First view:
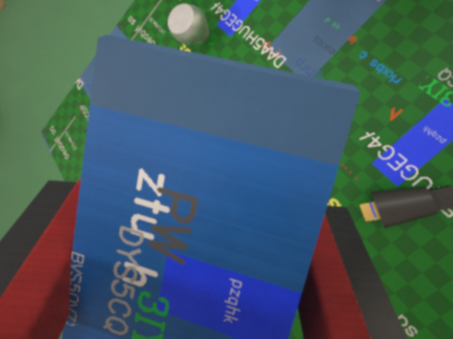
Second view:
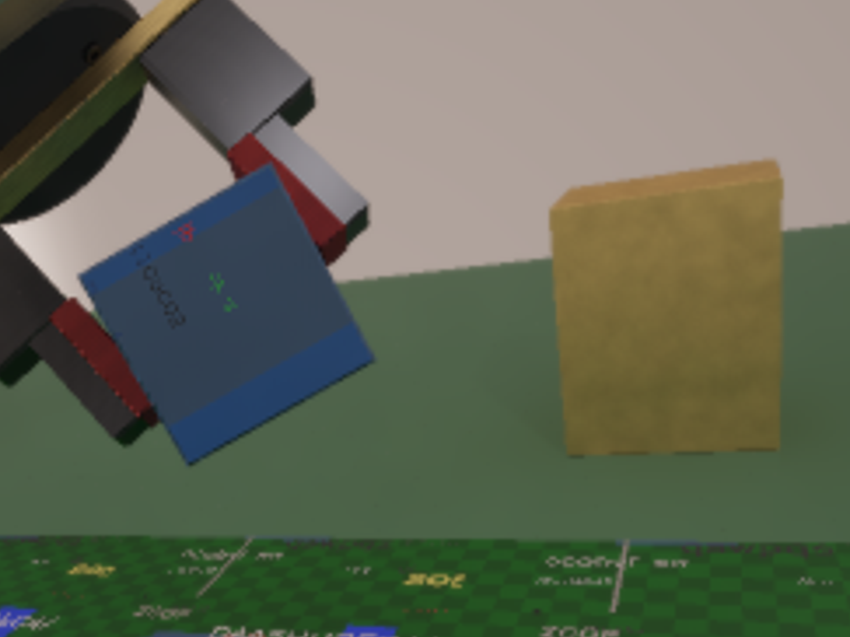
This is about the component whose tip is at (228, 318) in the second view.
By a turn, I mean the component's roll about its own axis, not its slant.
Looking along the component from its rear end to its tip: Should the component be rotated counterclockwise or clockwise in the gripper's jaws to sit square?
Clockwise

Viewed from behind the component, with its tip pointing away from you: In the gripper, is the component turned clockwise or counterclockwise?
Counterclockwise

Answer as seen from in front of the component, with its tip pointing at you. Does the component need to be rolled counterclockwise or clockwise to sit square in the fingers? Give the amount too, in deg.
Counterclockwise, 12 degrees
